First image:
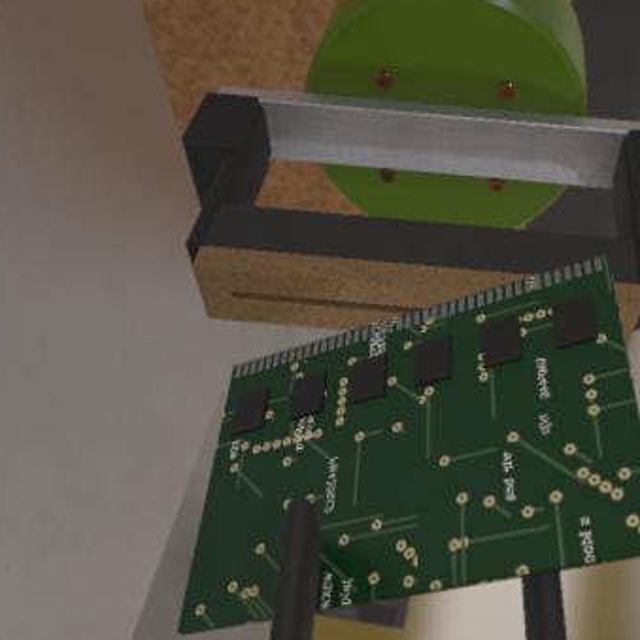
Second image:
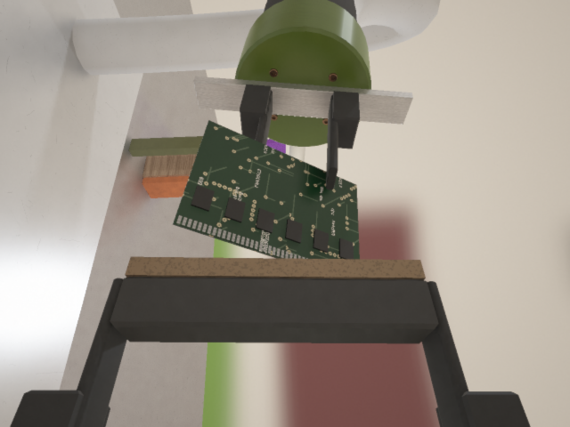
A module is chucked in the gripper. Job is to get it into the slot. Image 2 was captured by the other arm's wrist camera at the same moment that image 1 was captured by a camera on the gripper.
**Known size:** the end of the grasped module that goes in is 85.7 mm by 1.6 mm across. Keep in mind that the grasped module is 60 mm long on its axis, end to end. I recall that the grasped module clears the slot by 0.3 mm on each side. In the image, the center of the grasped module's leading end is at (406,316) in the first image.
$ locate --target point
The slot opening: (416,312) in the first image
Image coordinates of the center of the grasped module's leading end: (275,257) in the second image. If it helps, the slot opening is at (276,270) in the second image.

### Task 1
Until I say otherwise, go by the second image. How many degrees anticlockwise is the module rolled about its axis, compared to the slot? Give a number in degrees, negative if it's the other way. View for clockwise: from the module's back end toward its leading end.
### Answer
26
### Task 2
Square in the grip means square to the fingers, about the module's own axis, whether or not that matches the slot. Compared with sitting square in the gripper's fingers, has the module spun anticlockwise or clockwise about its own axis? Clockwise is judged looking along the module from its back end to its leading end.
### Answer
Anticlockwise
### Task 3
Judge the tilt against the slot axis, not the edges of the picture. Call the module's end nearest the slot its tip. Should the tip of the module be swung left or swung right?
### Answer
It should be swung right.
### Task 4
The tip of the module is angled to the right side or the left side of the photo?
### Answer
It is angled to the left side.
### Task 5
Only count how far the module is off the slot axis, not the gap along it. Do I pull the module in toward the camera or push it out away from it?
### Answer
Pull it in toward the camera, 11.4 mm.
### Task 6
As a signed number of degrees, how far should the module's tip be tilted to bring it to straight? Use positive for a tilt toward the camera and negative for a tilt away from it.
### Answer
+2°
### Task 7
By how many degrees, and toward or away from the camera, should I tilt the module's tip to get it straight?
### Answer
2 degrees, toward the camera.
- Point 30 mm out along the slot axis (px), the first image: (399,416)
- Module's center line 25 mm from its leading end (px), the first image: (402,415)
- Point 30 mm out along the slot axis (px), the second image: (277,207)
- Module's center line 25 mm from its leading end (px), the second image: (281,209)
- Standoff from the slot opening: 12.3 mm
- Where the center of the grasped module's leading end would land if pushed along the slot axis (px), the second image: (274,284)
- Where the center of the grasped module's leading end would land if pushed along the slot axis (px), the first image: (413,275)
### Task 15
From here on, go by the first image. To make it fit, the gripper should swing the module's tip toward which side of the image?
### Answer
Right
